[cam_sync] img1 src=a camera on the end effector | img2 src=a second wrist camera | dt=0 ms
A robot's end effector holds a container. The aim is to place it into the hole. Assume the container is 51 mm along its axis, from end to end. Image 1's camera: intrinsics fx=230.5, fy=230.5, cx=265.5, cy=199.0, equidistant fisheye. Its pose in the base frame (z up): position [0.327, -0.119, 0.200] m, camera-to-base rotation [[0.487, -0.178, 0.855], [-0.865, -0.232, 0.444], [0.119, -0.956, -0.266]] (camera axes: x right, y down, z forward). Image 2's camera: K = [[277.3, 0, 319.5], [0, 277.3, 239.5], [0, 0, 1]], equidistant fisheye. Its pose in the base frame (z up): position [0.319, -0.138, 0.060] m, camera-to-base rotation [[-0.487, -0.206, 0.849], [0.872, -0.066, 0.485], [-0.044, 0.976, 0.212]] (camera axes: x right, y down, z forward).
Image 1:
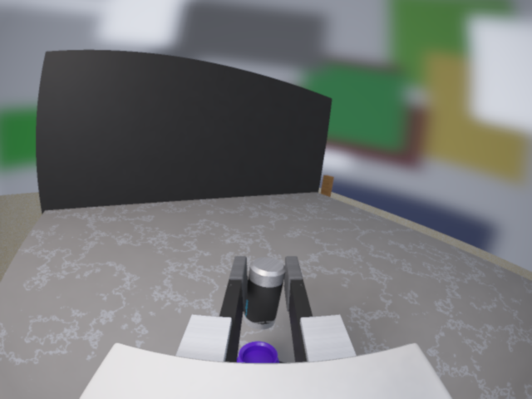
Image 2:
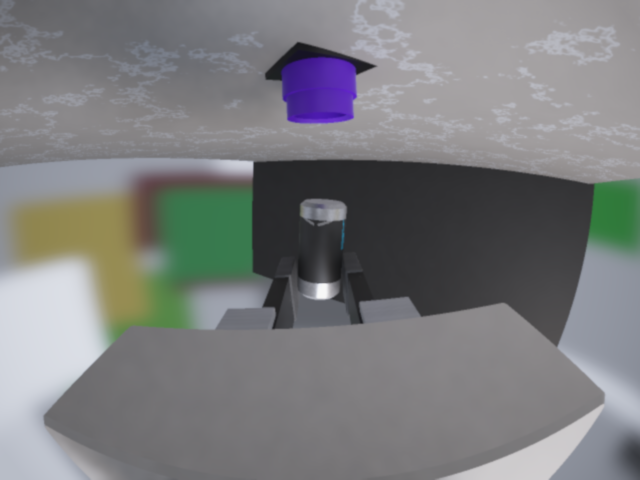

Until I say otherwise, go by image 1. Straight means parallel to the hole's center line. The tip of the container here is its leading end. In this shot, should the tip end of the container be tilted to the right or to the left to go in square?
It should be tilted to the right.
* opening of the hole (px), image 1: (258, 354)
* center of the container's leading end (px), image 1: (259, 320)
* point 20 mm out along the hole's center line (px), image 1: (258, 340)
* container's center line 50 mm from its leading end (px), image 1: (268, 265)
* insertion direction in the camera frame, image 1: [-0.04, 0.97, 0.22]
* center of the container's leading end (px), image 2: (323, 201)
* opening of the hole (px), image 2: (320, 118)
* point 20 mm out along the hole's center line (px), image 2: (321, 157)
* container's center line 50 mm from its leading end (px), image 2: (318, 290)
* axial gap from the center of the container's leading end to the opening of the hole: 42.9 mm
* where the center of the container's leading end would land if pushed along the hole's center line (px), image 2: (320, 118)
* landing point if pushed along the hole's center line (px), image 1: (257, 354)
